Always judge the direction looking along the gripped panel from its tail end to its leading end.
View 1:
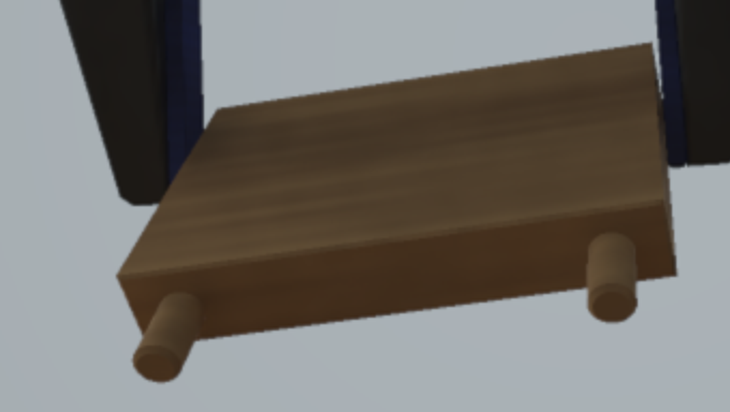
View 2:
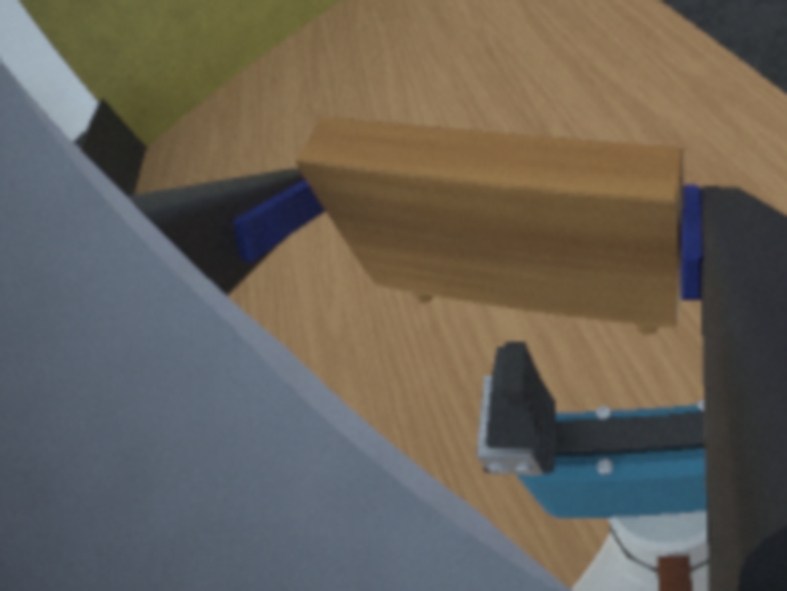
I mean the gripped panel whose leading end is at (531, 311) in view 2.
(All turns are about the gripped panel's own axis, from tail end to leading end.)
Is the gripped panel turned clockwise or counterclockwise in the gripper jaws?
clockwise

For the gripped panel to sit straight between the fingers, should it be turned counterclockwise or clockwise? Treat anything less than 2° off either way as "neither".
counterclockwise
